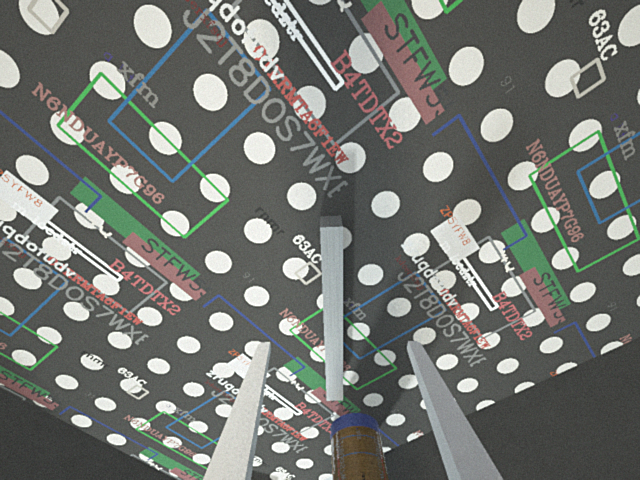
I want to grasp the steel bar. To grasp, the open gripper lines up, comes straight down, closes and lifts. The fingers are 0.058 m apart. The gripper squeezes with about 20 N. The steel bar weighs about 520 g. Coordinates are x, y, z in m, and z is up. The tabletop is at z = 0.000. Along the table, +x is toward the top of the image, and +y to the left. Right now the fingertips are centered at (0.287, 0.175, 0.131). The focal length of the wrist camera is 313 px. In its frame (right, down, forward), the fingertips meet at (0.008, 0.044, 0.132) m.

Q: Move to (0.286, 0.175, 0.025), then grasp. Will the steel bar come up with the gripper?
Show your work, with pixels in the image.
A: Open fingertips: (288, 235) and (368, 235)
Their height above the table: 0.025 m
Way in: clear.
Between the pads: nothing. They close 0.004 m short of it.
Answer: No
